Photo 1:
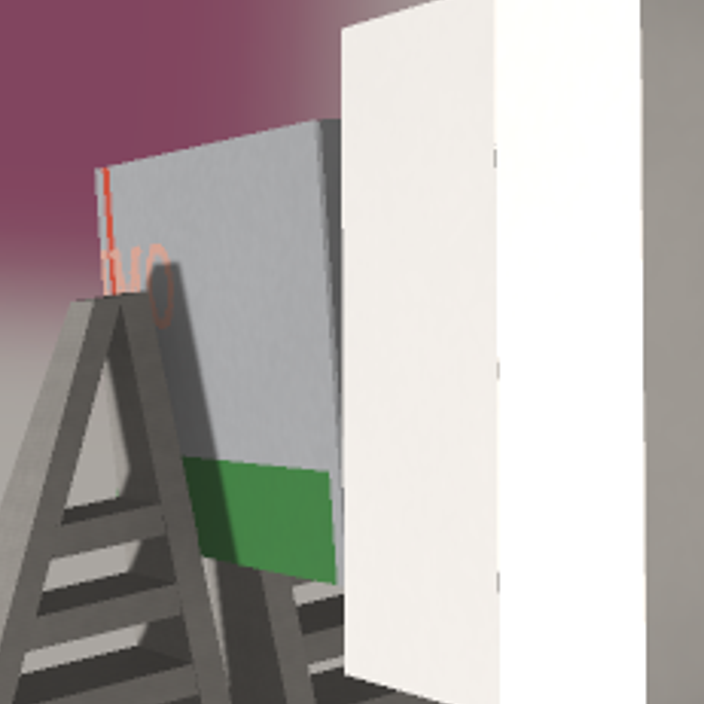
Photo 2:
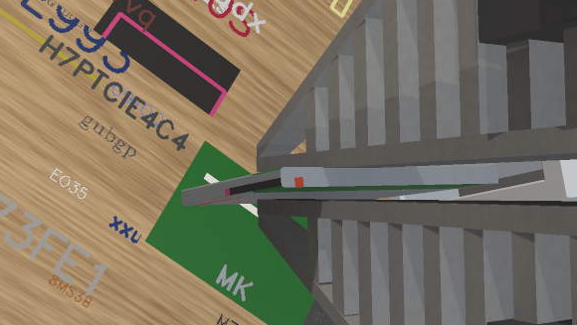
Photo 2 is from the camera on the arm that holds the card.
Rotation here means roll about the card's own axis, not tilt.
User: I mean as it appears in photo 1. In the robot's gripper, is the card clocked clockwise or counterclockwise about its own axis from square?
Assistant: Clockwise
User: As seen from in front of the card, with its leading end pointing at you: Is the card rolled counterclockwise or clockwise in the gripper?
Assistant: Clockwise
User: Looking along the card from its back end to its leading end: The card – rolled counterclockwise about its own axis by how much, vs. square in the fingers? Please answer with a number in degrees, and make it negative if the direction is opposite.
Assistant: 5
